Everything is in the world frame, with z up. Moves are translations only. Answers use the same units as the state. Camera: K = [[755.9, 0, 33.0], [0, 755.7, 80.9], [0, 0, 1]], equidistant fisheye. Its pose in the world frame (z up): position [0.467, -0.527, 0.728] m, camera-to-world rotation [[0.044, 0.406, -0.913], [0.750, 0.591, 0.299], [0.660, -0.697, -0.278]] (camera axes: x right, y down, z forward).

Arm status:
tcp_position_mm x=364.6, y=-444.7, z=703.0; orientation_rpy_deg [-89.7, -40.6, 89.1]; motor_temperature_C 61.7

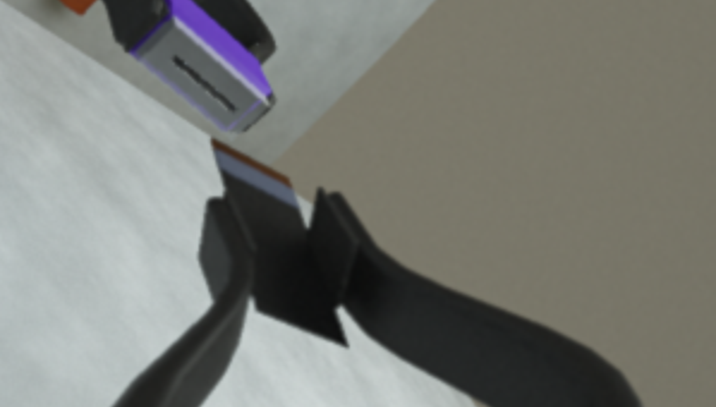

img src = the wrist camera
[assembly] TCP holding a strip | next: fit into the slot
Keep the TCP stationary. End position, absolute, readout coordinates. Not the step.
x=364.6, y=-444.7, z=703.0
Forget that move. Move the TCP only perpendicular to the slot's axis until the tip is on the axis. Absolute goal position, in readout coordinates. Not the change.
x=364.3, y=-449.4, z=700.7
